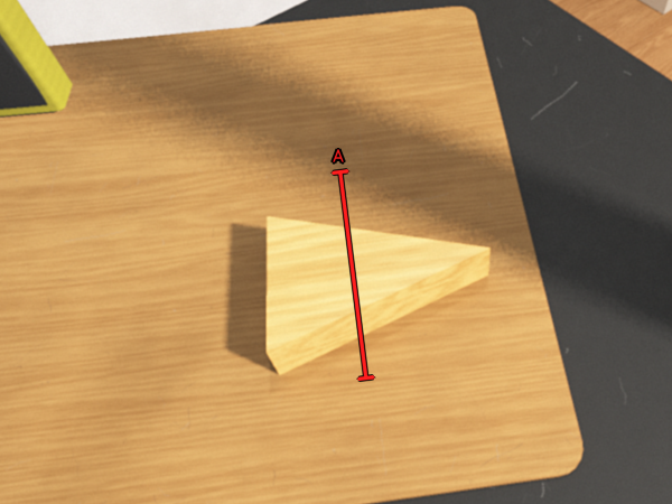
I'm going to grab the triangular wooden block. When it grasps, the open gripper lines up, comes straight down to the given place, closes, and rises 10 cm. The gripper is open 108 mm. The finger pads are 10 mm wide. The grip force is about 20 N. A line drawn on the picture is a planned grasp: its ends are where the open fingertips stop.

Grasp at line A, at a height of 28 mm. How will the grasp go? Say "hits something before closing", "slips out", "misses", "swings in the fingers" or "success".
misses
